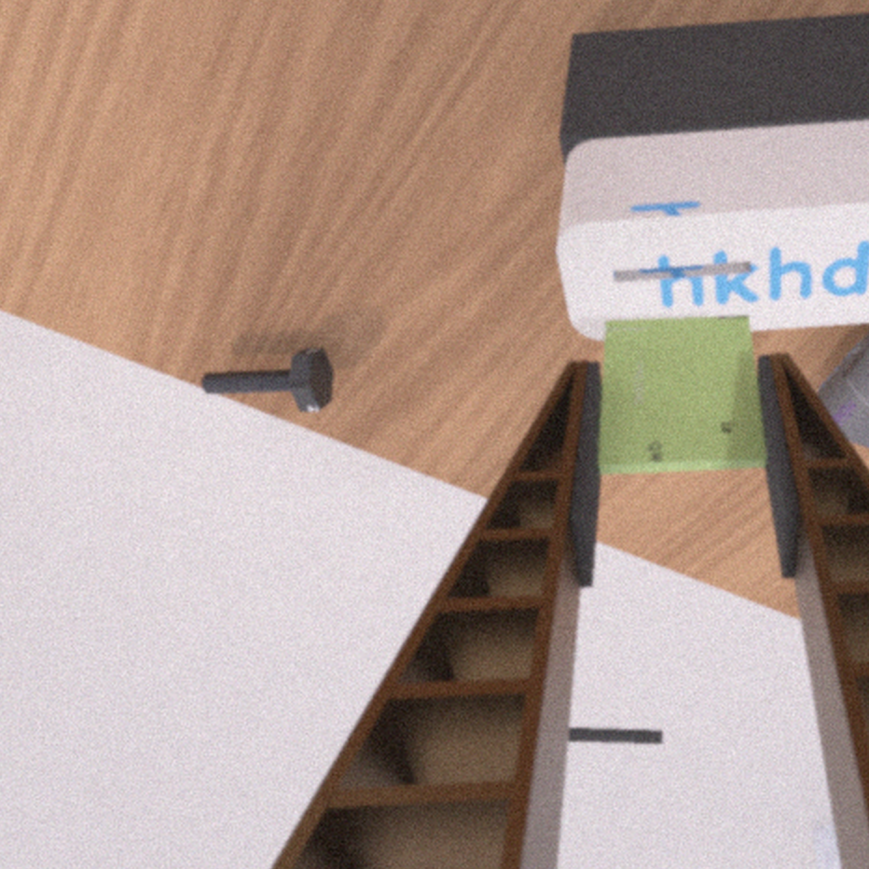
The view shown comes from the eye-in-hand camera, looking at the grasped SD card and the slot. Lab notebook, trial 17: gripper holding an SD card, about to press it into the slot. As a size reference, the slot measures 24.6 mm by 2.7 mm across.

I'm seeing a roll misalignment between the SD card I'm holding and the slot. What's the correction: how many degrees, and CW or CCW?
2.4° CCW
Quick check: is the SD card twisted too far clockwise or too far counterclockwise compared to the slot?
clockwise
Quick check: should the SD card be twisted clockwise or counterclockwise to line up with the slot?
counterclockwise
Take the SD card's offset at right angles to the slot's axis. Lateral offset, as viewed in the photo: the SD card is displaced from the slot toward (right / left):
Left
